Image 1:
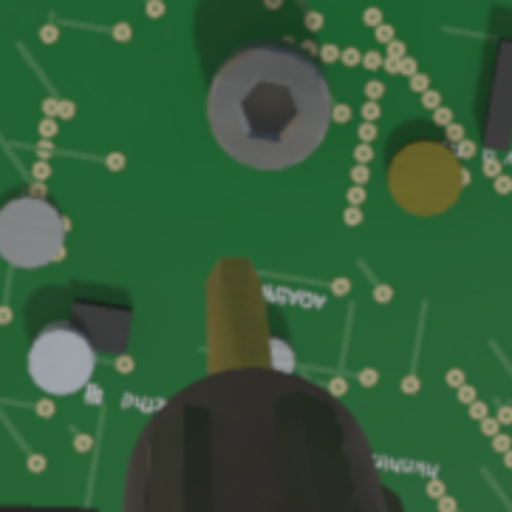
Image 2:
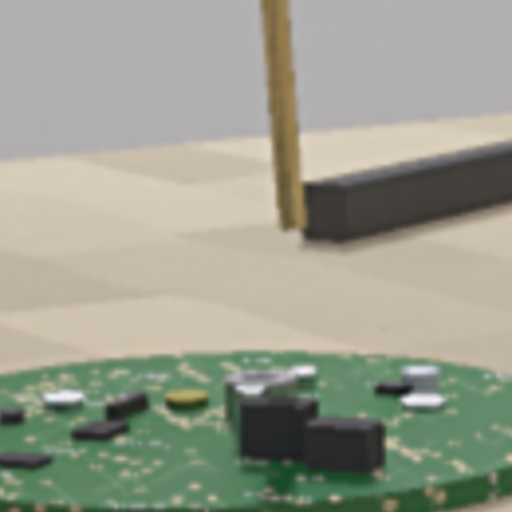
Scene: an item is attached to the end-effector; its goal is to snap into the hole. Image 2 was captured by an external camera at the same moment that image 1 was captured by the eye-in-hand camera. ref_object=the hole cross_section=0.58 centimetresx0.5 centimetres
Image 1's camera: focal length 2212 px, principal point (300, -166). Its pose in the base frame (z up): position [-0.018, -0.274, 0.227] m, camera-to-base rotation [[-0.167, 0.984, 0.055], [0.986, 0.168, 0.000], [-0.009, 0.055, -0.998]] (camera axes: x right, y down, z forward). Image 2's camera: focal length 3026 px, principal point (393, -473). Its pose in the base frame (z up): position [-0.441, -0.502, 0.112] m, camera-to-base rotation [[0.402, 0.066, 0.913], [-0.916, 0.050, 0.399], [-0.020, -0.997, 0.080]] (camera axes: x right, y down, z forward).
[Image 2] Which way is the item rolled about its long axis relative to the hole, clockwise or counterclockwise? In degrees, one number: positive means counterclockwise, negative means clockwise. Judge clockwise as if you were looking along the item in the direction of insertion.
8
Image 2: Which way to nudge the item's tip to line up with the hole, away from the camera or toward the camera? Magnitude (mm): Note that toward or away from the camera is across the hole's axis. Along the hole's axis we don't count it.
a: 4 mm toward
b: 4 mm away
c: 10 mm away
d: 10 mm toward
d
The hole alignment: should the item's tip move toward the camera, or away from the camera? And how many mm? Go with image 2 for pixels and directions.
toward, 10 mm
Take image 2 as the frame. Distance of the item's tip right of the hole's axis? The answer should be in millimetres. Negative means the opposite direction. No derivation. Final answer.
6
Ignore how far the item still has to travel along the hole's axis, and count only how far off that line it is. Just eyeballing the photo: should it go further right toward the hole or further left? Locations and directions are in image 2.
It should go further left.
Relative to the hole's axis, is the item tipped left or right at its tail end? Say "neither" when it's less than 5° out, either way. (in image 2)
neither
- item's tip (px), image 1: (233, 281)
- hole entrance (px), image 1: (269, 109)
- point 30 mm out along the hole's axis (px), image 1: (260, 172)
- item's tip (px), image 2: (292, 229)
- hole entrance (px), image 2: (260, 376)
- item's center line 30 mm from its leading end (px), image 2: (278, 52)
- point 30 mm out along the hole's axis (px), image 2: (257, 194)
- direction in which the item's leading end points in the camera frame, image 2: [0.08, 0.99, -0.08]
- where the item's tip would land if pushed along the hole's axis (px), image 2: (294, 364)
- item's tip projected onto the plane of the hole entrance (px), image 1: (242, 222)
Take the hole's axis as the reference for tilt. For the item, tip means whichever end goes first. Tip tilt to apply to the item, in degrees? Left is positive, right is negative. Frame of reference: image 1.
-3°
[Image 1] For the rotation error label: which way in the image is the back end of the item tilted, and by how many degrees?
Right, 3°
